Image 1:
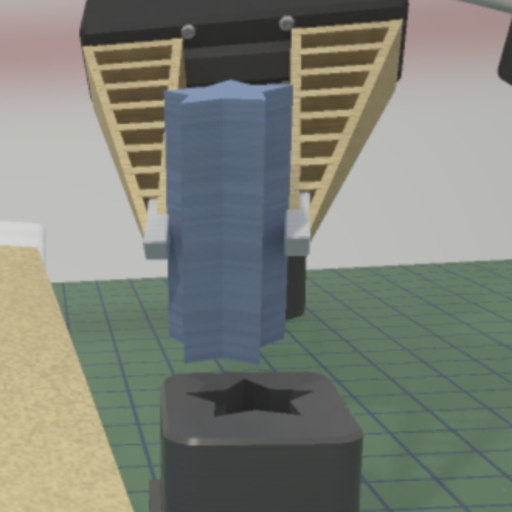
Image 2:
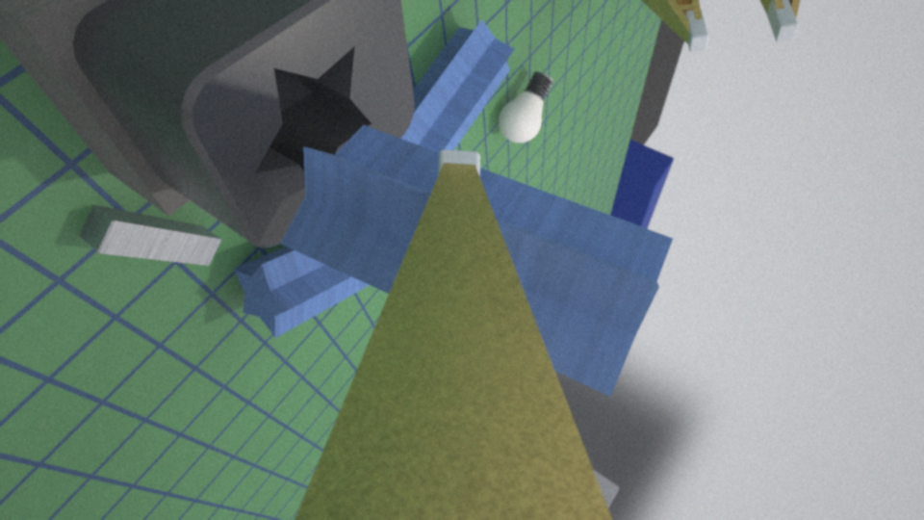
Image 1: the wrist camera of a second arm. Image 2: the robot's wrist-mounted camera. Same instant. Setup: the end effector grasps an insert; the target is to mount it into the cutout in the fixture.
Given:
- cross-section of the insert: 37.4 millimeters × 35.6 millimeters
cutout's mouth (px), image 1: (251, 398)
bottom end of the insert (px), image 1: (224, 344)
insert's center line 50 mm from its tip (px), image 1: (225, 192)
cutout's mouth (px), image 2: (318, 123)
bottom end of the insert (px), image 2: (331, 194)
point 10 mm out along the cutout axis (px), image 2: (346, 138)
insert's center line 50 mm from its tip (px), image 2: (511, 269)
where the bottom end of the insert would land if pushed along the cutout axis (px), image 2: (292, 171)
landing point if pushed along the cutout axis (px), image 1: (224, 387)

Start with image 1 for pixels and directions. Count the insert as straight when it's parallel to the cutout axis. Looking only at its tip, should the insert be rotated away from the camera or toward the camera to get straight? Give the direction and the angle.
Toward the camera, 9°

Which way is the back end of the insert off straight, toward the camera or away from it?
Toward the camera, by 9°.

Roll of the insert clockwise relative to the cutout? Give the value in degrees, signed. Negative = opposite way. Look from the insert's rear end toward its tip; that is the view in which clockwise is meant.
8

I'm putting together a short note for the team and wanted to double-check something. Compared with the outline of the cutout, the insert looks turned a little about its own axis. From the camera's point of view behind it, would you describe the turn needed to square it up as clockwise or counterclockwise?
Counterclockwise

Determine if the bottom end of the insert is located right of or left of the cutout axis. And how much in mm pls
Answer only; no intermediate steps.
left, 8.5 mm

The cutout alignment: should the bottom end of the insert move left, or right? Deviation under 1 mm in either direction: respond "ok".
right

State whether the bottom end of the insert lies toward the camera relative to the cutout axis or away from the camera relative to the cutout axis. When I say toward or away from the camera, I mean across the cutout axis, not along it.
away

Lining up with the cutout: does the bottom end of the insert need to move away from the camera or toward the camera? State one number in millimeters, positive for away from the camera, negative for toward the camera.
-11.6
